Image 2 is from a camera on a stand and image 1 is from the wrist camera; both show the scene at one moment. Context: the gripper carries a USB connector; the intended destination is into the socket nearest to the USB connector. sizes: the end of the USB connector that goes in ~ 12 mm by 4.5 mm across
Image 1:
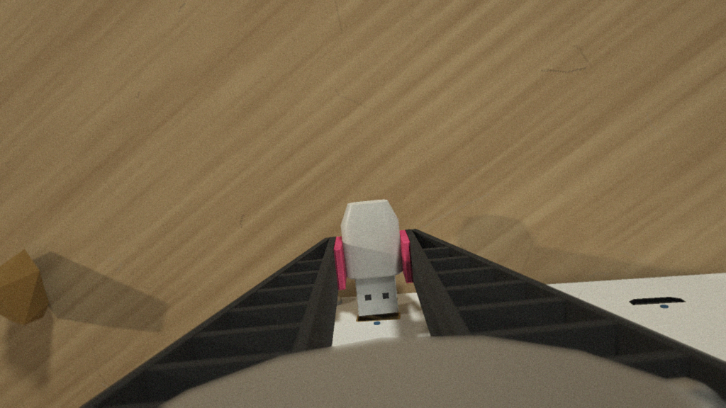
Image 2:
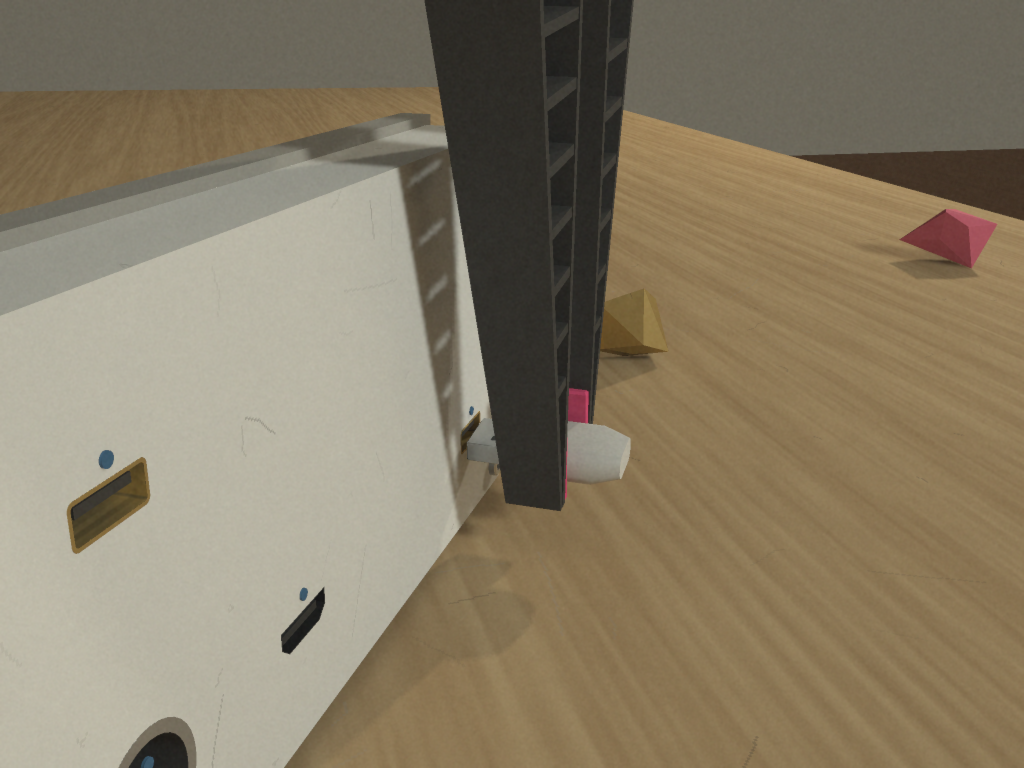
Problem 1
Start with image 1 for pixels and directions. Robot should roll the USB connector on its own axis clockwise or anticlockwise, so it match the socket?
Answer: clockwise
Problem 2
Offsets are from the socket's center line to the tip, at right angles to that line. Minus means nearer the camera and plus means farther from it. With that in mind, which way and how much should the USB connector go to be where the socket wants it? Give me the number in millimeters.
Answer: -1 mm
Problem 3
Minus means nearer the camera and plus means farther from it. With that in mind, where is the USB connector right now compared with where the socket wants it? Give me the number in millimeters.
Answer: +1 mm
